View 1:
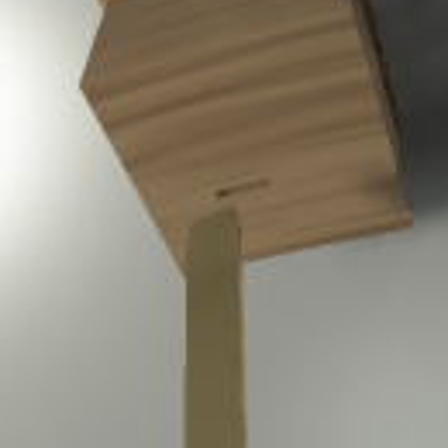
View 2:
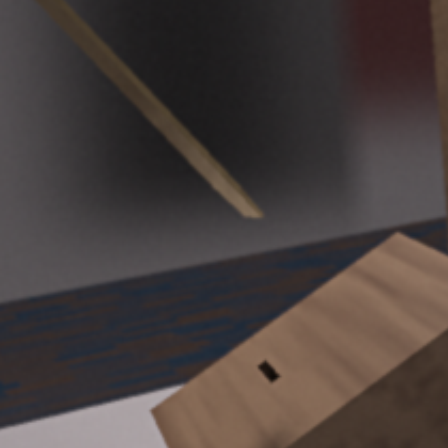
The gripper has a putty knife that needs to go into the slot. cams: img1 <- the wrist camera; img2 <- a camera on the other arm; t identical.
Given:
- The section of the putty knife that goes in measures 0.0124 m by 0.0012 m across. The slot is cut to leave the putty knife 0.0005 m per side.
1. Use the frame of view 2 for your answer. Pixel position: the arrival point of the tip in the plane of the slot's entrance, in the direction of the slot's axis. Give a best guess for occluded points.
(328, 326)

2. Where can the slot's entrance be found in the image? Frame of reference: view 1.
(242, 188)

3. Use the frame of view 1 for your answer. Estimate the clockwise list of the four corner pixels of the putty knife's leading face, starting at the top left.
(191, 220), (234, 204), (235, 206), (192, 222)

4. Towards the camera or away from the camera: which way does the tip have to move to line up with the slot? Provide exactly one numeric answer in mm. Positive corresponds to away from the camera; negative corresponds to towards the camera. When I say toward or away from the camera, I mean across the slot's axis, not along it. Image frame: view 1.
+13.5

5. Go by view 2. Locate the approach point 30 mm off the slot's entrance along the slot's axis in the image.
(182, 248)

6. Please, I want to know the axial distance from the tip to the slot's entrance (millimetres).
27.0

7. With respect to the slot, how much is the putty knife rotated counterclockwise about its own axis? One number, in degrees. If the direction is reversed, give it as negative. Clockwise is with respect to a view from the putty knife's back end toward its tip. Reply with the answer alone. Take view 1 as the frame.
+8.9

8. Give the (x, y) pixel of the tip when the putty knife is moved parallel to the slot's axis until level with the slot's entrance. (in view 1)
(219, 143)

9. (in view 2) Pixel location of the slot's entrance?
(268, 371)

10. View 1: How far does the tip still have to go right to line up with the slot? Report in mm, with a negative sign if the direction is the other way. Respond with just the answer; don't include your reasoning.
+6.3

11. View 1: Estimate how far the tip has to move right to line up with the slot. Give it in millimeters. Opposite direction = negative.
+6.3

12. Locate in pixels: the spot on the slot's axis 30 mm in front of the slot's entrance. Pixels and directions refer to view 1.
(239, 269)

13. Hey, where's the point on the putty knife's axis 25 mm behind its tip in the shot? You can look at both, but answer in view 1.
(214, 306)

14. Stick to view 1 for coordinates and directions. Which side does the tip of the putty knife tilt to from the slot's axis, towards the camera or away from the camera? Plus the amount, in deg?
8.7 degrees towards

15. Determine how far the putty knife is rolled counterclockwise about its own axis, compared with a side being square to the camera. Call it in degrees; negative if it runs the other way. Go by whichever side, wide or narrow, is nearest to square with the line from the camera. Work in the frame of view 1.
+28.9

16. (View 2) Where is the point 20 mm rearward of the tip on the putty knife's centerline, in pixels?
(183, 141)

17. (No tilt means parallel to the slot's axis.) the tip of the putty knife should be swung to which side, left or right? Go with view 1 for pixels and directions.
right

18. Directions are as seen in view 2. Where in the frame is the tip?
(254, 216)

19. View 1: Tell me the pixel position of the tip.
(213, 213)

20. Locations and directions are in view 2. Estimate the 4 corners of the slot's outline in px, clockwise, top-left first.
(256, 366), (266, 359), (280, 376), (271, 383)

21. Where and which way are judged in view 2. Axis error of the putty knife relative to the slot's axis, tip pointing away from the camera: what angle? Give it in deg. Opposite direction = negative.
+0.5
